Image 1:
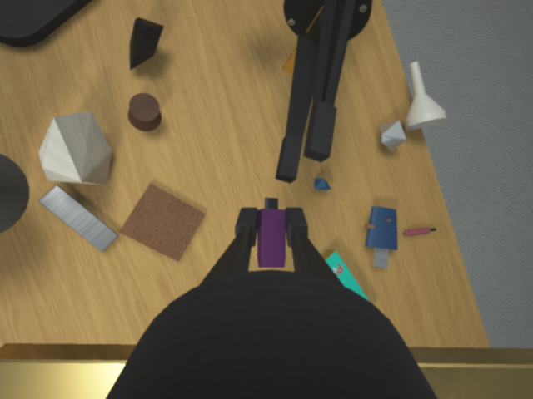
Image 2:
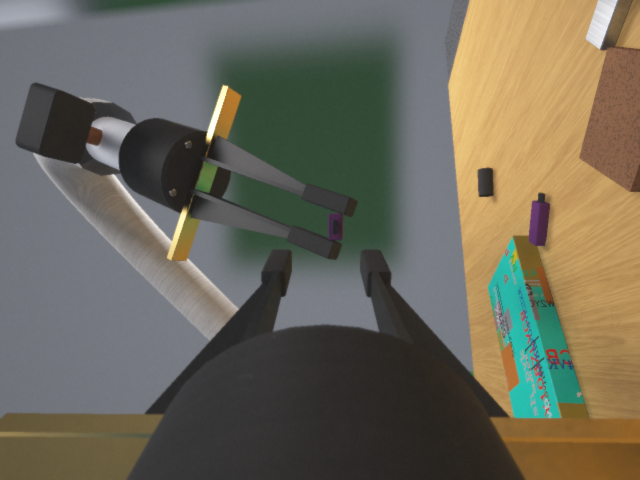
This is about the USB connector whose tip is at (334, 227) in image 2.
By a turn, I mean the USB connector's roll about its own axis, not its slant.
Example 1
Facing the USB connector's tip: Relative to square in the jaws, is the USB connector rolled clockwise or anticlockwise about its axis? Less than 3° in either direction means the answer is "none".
anticlockwise
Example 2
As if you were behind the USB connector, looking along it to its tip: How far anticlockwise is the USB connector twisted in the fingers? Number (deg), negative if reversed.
-21
